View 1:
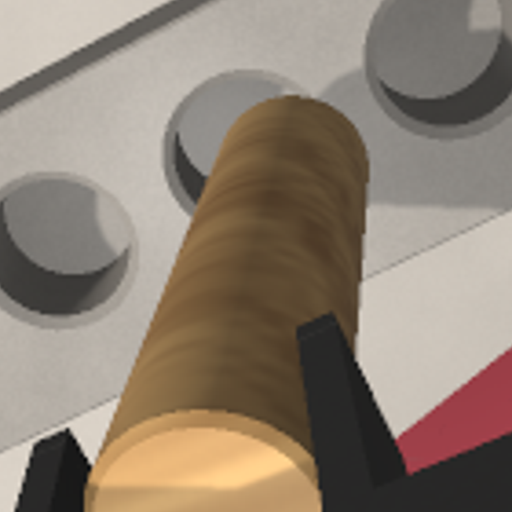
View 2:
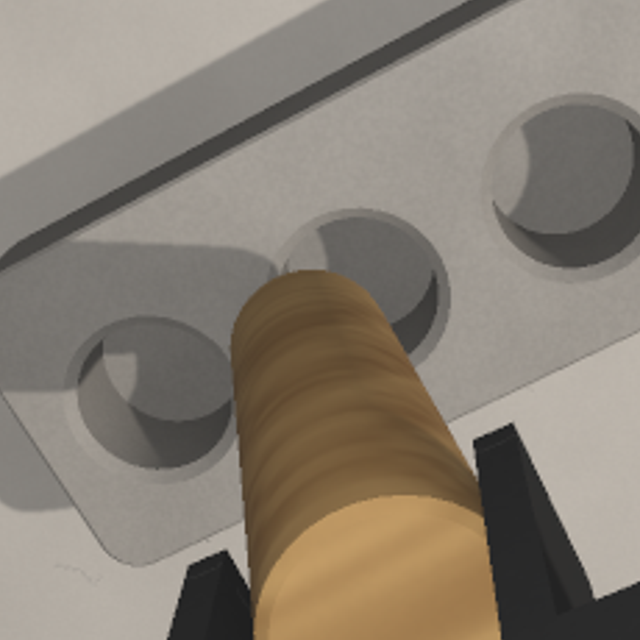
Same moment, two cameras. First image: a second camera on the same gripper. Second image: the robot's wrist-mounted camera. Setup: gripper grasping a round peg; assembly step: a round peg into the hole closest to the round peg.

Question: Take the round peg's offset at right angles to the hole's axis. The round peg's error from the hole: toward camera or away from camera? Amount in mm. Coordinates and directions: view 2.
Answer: Away from camera, 2.8 mm.
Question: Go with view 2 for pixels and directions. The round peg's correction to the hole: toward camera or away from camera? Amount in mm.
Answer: Toward camera, 2.8 mm.
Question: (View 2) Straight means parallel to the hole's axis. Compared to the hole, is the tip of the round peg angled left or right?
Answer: Left.
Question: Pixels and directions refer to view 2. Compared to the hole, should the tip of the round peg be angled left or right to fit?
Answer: Right.
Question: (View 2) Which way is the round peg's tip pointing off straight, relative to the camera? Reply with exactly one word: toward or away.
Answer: away
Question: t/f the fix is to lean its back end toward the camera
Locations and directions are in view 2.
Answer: false
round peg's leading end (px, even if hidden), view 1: (293, 166)
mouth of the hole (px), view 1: (248, 155)
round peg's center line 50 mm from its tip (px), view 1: (255, 333)
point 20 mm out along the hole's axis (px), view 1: (251, 194)
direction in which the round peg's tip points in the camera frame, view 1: [0.13, -0.45, 0.88]
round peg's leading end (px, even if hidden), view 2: (310, 347)
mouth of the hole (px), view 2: (358, 299)
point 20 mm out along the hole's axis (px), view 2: (354, 346)
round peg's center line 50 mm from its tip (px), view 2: (350, 477)
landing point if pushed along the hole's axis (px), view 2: (315, 314)
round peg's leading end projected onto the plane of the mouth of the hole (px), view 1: (288, 141)
